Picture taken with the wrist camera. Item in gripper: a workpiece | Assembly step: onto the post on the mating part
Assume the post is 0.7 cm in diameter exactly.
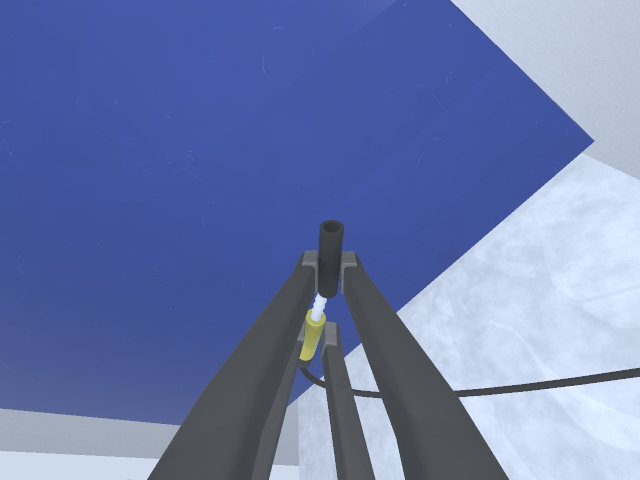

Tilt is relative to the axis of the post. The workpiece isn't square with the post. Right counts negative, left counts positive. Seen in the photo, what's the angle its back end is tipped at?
9°

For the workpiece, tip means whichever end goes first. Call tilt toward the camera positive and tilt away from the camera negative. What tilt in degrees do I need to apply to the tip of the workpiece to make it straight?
+7°

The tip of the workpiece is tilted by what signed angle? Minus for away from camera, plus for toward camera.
-7°

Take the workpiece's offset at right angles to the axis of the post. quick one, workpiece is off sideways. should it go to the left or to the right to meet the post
to the left

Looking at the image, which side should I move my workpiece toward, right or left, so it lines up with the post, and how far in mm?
Left, 2.2 mm
